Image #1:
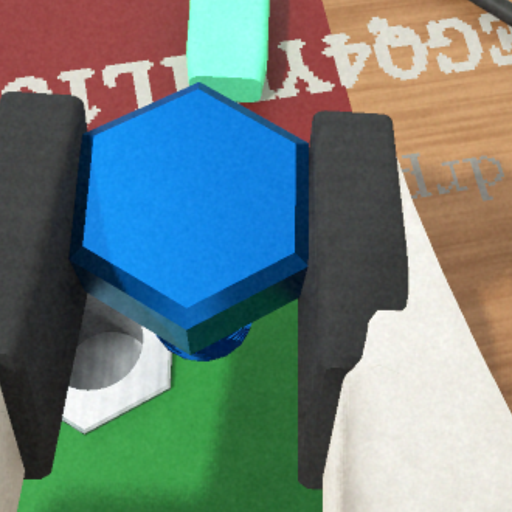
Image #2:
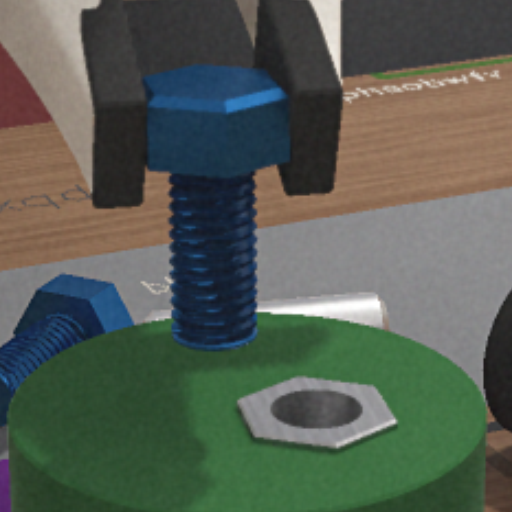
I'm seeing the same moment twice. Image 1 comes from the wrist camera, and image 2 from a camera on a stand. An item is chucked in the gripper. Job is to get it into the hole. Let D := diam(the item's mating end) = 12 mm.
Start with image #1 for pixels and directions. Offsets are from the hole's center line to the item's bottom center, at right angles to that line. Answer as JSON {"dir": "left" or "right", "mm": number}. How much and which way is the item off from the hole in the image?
{"dir": "right", "mm": 13.6}

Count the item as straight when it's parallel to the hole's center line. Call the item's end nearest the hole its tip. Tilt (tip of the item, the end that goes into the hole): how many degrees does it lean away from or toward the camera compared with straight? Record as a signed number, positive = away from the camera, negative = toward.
2°

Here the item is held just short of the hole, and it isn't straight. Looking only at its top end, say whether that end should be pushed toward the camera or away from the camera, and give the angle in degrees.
Away from the camera, 2°

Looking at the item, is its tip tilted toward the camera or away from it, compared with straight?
away
